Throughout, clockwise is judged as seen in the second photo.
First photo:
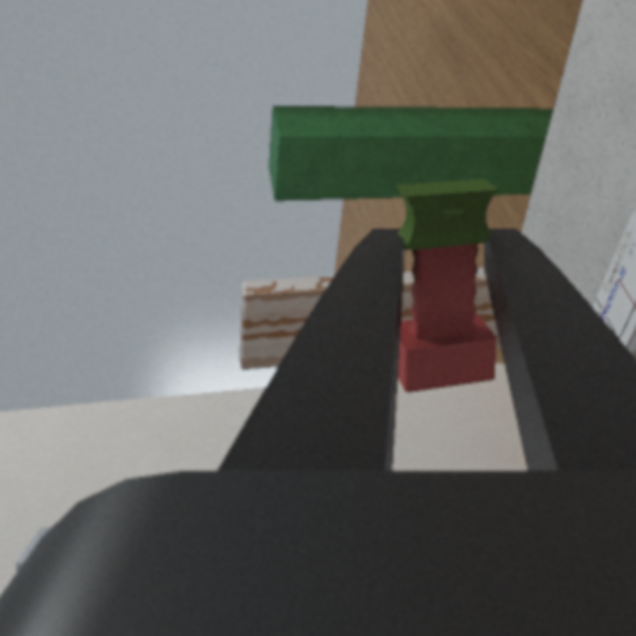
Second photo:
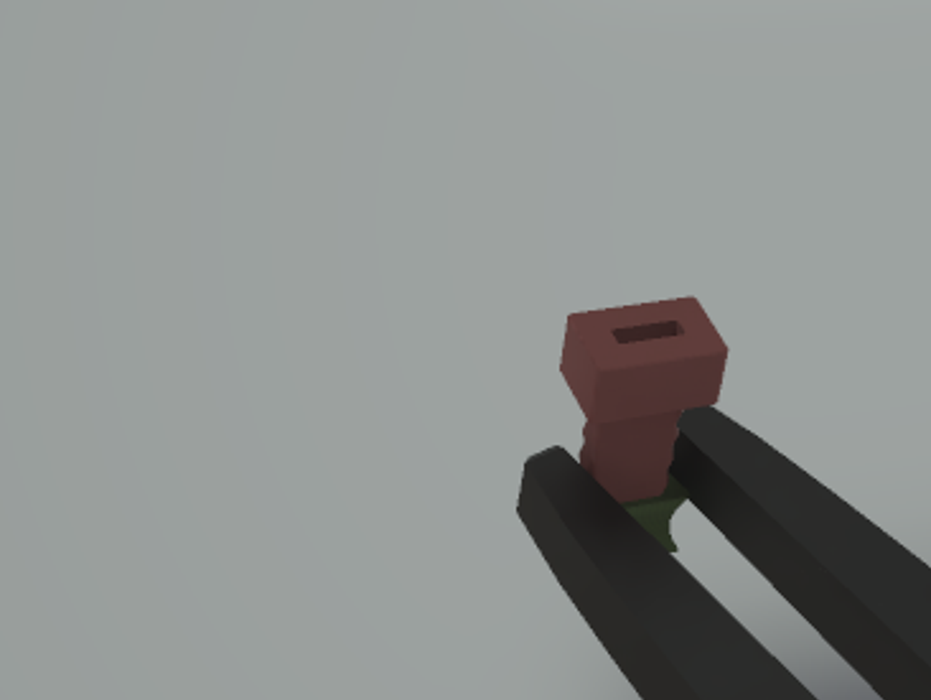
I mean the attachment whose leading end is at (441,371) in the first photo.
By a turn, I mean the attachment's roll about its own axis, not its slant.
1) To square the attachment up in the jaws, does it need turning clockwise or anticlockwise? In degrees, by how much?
17° anticlockwise
